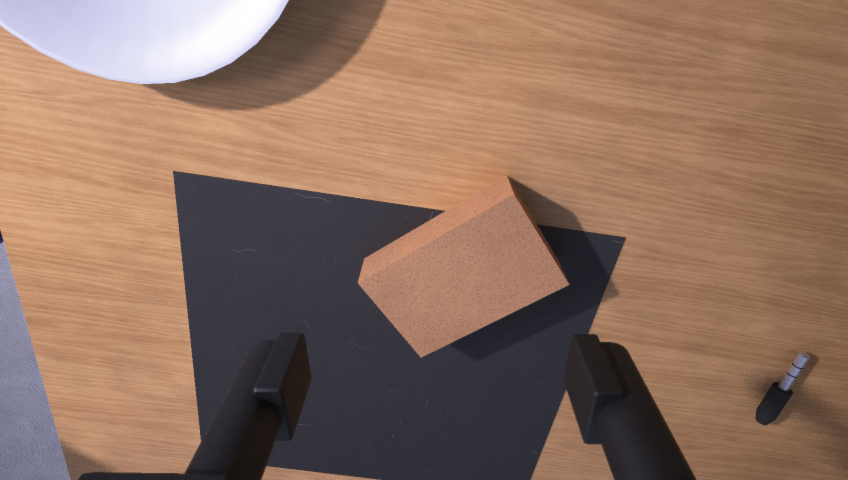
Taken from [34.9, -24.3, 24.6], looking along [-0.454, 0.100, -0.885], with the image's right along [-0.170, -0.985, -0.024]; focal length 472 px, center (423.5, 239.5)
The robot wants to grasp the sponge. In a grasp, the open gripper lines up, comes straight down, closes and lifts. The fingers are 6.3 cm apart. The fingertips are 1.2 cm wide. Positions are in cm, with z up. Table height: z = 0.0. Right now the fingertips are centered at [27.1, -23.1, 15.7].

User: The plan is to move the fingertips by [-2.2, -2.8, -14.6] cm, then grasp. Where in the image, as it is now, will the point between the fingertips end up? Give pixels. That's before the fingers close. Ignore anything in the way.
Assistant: [494, 195]

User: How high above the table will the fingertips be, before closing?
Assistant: 1.0 cm

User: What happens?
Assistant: It slips out as the fingers close.

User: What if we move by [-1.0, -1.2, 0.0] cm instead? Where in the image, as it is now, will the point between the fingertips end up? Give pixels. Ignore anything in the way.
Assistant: [489, 382]

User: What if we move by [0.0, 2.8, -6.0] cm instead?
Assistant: [361, 252]

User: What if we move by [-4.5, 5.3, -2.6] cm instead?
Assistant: [308, 421]

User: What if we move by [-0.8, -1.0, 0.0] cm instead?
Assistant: [480, 378]

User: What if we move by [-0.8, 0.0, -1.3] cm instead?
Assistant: [441, 347]

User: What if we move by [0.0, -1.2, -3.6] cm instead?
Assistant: [474, 273]

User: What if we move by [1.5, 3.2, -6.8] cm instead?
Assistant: [342, 208]

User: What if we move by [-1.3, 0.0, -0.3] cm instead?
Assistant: [444, 387]
